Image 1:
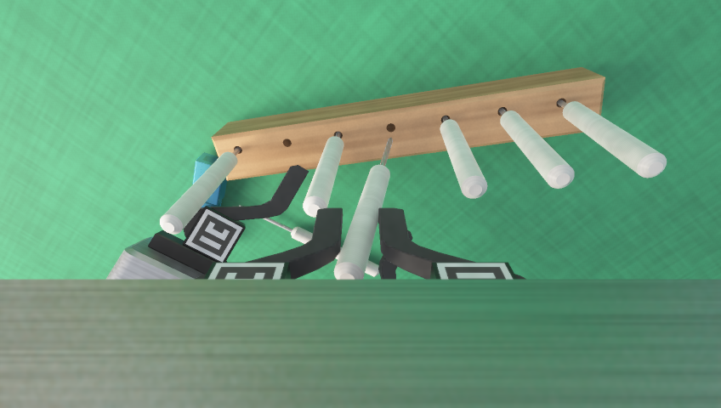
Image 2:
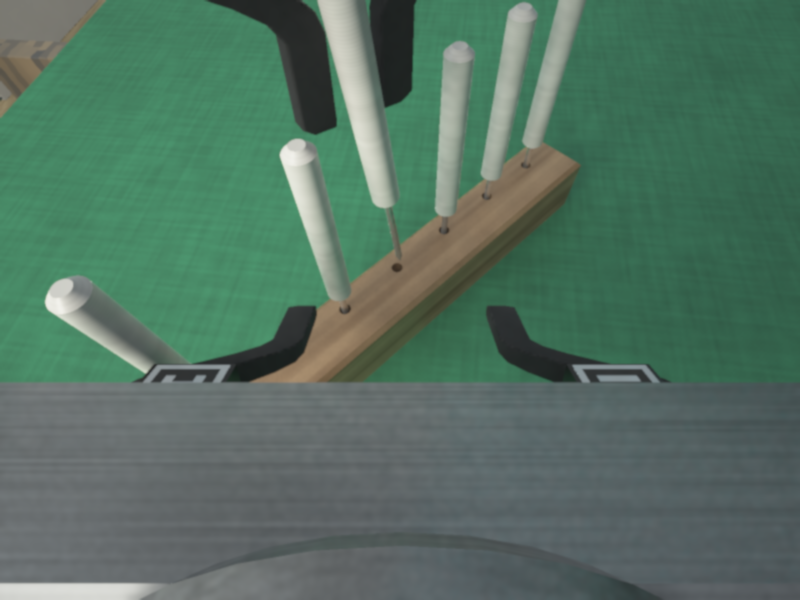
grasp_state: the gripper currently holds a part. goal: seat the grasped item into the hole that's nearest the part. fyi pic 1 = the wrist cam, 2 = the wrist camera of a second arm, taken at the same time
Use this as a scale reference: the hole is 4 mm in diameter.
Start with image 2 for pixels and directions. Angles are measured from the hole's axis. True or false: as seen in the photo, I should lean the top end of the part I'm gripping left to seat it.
False
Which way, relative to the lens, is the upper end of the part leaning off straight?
Toward the lens
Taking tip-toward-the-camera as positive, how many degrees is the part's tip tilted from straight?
-6 degrees
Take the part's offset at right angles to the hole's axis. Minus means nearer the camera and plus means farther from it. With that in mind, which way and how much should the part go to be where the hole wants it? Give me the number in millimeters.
+1.8 mm
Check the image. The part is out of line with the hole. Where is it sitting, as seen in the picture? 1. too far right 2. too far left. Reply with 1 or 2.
1
